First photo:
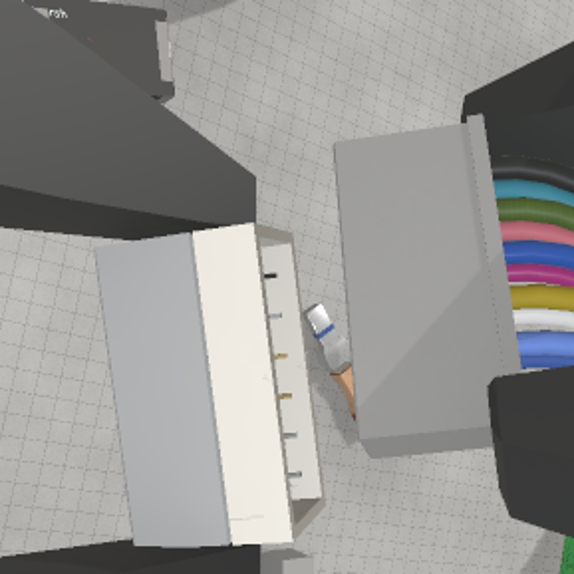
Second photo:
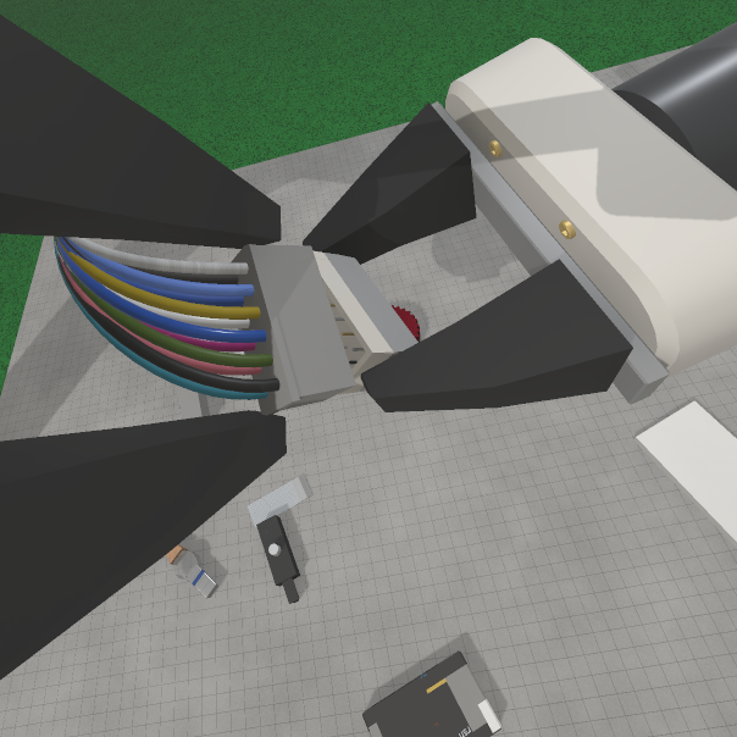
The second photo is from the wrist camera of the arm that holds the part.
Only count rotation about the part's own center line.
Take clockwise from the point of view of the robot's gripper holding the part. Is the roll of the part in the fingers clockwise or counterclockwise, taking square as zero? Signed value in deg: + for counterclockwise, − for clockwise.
21
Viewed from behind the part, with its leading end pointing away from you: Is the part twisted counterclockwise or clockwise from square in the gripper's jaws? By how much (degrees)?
21° counterclockwise
